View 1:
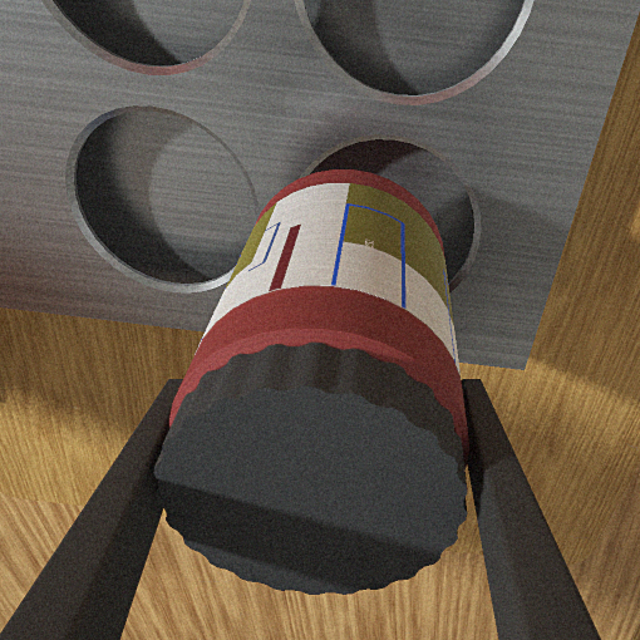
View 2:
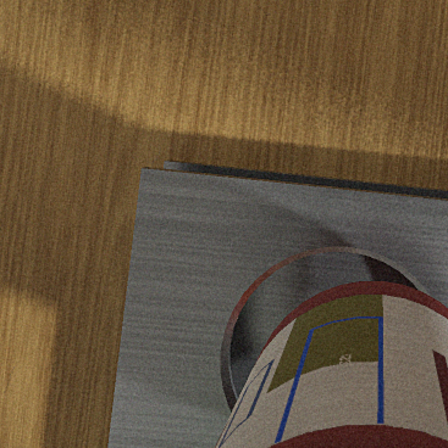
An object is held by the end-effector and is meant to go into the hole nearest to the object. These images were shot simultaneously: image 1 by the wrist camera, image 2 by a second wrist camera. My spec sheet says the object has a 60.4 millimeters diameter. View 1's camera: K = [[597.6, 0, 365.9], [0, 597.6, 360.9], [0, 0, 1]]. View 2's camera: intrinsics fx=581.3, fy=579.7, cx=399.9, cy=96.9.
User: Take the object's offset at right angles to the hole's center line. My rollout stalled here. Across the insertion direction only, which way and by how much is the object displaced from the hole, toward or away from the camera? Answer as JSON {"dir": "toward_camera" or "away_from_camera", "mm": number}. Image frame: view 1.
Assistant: {"dir": "away_from_camera", "mm": 1.7}
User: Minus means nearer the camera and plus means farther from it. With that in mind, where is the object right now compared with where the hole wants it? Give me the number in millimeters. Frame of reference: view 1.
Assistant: +1.7 mm
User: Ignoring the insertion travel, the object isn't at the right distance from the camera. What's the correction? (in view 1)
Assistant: Bring it closer to the camera.
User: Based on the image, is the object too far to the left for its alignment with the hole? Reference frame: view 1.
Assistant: Yes
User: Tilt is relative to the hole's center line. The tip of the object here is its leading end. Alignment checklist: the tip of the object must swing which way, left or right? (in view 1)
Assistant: right
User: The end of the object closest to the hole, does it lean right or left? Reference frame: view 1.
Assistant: It leans left.
